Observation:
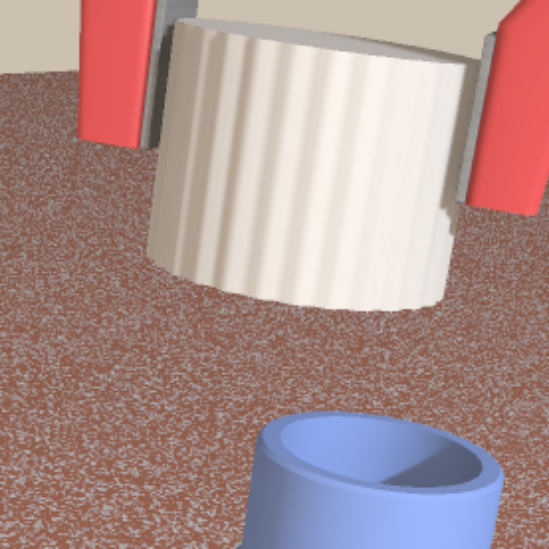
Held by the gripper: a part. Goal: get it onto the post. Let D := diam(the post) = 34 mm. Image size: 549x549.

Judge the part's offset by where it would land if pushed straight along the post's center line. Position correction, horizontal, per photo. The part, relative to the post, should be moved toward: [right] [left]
Right

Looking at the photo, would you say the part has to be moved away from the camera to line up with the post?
No

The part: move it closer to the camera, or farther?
Closer

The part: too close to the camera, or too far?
Too far
